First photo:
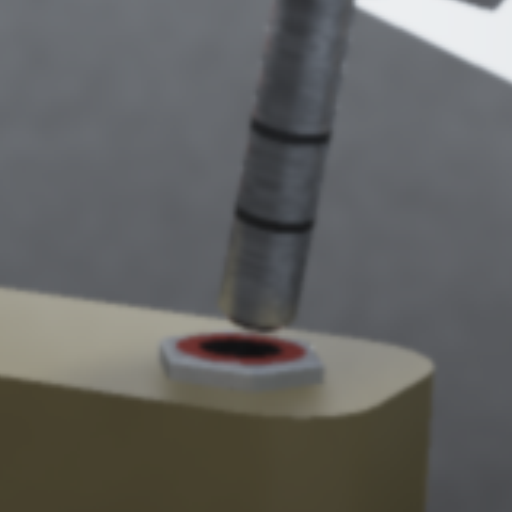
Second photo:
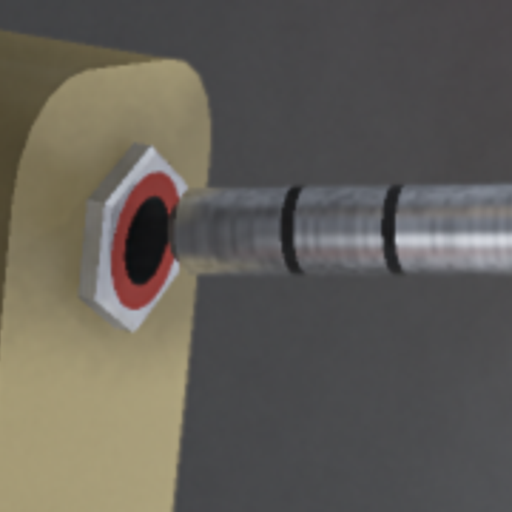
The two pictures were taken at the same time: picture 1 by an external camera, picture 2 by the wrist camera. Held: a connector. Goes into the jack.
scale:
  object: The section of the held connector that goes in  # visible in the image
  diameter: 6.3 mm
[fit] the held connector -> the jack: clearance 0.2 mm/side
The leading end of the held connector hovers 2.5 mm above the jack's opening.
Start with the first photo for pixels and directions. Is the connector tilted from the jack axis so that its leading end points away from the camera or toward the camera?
away
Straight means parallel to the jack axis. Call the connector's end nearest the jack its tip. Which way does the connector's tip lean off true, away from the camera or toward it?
Away
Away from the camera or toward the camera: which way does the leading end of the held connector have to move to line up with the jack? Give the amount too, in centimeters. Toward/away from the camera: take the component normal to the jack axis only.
away, 0.06 cm
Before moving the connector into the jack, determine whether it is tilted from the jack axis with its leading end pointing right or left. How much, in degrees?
left, 7°
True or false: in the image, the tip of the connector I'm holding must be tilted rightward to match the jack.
True
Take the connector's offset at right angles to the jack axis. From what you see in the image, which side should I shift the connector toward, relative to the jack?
The left
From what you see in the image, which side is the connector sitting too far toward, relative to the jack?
The right
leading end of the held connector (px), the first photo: (254, 321)
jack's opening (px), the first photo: (240, 348)
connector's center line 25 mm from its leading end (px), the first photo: (309, 30)
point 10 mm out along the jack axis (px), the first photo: (246, 228)
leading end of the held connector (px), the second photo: (179, 231)
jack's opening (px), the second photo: (146, 240)
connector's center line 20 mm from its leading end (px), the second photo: (441, 229)
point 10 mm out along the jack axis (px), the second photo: (267, 265)
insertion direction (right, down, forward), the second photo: [-0.92, -0.17, 0.35]
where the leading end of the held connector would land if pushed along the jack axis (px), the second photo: (149, 225)
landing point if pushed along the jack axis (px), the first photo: (253, 351)
